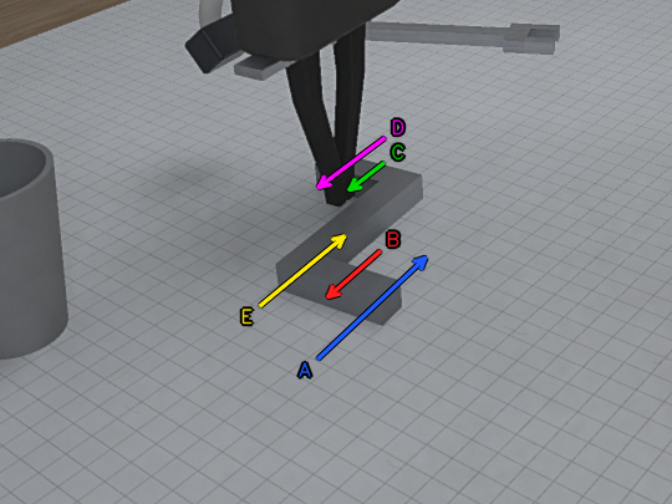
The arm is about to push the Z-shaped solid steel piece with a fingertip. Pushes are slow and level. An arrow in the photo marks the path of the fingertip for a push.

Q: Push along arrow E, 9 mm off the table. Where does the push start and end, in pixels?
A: From (260, 305) to (343, 236)

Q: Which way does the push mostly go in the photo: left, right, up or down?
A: right

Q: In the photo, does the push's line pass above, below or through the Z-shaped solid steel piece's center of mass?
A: Through it

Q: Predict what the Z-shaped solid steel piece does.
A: It slides along with almost no turn.
